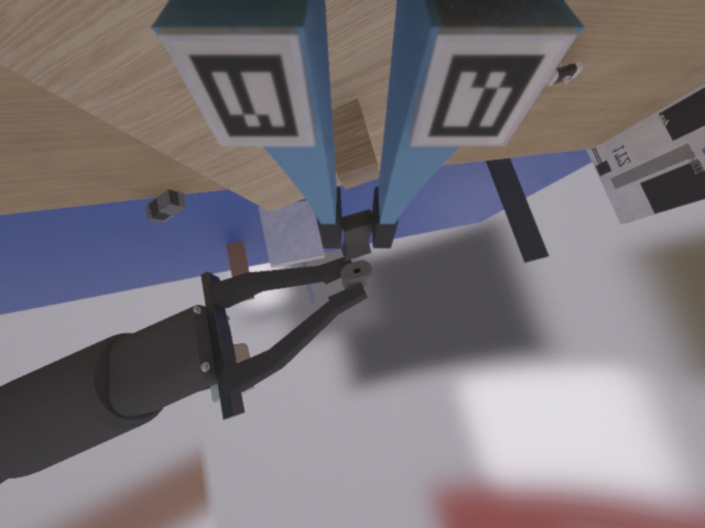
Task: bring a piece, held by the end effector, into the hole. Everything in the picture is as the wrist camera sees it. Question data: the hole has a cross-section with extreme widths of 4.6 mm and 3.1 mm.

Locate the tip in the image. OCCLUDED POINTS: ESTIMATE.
[356, 255]
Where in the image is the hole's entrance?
[357, 270]
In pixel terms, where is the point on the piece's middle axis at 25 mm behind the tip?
[356, 227]
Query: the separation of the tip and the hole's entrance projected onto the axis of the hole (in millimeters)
24 mm
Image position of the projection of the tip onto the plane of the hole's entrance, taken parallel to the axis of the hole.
[355, 274]
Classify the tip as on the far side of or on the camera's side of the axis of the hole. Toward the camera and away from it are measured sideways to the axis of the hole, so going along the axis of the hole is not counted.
camera's side
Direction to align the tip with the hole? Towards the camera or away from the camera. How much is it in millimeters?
away, 2 mm
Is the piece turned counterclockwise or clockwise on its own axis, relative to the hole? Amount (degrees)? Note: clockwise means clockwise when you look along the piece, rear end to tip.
Hard to tell from this view: somewhere between 30° clockwise and 7° counterclockwise. A closer look or another angle would help.
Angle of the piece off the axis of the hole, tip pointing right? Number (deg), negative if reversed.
0
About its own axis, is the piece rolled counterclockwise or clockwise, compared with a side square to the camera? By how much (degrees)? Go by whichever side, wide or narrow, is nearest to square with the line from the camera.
Hard to tell from this view: probably between 4° counterclockwise and 42° counterclockwise. I'd look again from closer, or from another side.
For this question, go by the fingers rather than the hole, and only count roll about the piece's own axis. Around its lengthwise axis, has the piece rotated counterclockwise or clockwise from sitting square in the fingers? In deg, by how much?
Hard to tell from this view: somewhere between 4° counterclockwise and 42° counterclockwise. A closer look or another angle would help.
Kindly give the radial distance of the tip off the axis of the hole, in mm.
2 mm
